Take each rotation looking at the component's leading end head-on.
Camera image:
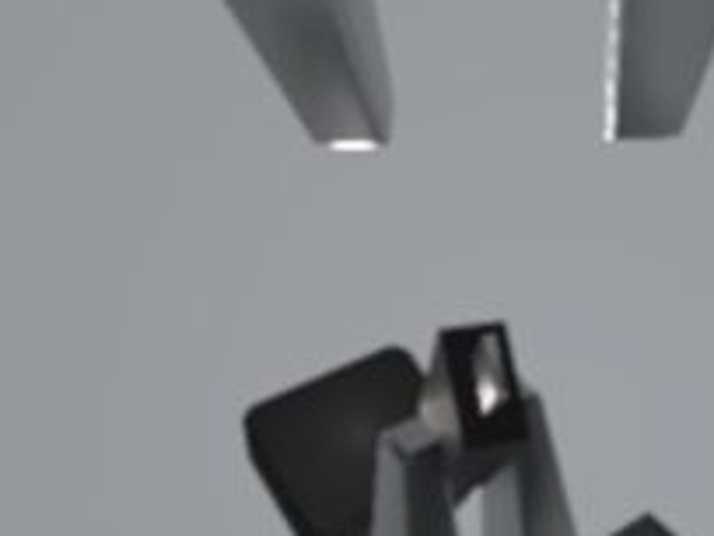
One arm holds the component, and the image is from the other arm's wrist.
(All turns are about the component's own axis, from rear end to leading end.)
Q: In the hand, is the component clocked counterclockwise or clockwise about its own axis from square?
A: clockwise
